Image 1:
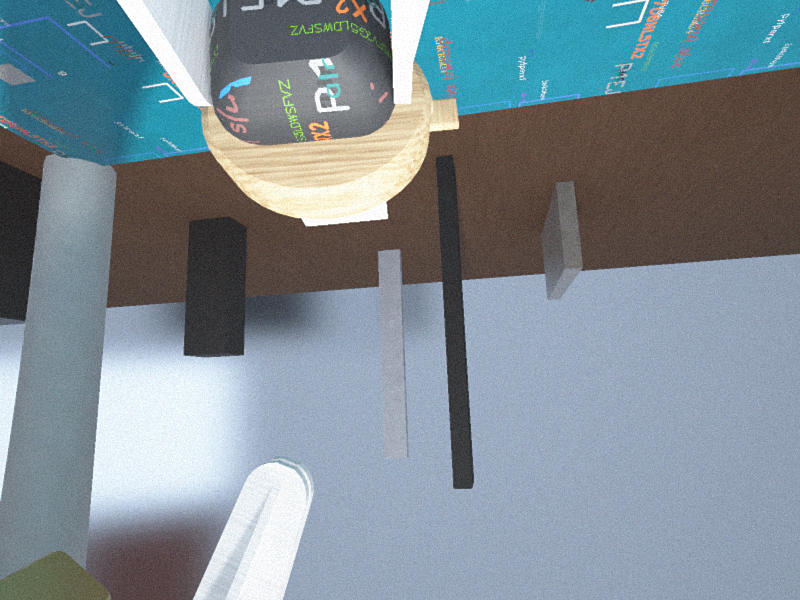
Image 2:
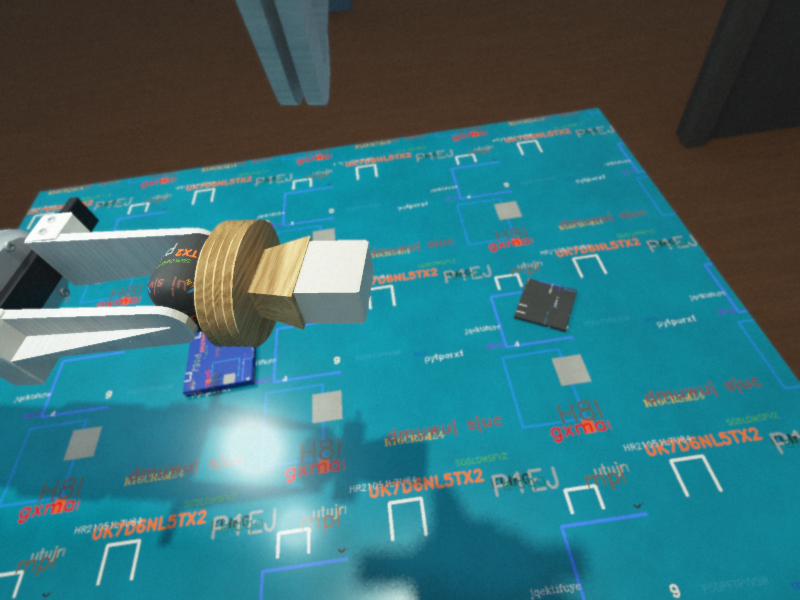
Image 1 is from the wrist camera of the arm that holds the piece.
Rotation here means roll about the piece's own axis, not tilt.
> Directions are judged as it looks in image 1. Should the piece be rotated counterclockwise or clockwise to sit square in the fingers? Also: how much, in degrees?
clockwise, 5°
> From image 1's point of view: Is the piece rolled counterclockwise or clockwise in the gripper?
counterclockwise
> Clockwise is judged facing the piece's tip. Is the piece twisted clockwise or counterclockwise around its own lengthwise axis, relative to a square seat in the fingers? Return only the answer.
clockwise
